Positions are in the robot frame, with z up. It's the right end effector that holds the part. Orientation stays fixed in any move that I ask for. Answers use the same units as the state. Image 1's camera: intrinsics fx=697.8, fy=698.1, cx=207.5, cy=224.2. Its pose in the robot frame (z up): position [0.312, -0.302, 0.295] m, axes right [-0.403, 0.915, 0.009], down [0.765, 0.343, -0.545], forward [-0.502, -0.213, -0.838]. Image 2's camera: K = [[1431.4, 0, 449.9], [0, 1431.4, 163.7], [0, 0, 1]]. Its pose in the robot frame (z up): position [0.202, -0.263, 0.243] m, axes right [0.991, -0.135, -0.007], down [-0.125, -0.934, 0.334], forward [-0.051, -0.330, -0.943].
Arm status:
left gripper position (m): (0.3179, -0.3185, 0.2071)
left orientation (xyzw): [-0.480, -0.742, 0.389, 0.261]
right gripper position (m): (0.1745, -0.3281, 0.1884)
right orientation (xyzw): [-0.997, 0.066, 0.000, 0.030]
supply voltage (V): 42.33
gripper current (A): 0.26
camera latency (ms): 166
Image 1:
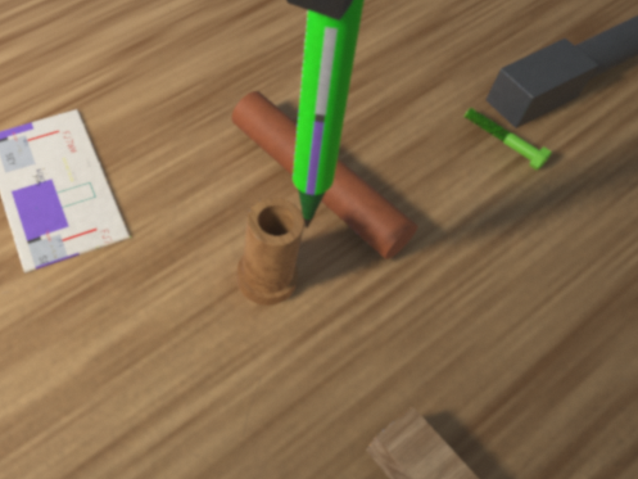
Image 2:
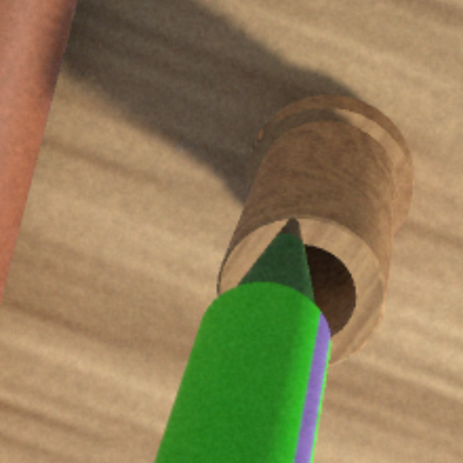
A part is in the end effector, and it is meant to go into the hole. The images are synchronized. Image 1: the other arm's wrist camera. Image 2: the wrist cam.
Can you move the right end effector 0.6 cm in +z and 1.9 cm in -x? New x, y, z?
(0.1555, -0.3281, 0.1944)

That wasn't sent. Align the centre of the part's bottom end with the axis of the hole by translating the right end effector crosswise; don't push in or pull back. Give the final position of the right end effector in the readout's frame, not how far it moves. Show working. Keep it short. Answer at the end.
Now at (0.1745, -0.3281, 0.1884)
Move by (-0.0017, -0.0118, 0.0000)
x: 0.1745 - 0.0017 = 0.1728
y: -0.3281 - 0.0118 = -0.3399
z: 0.1884 + 0.0000 = 0.1884
Final answer: (0.1728, -0.3399, 0.1884)
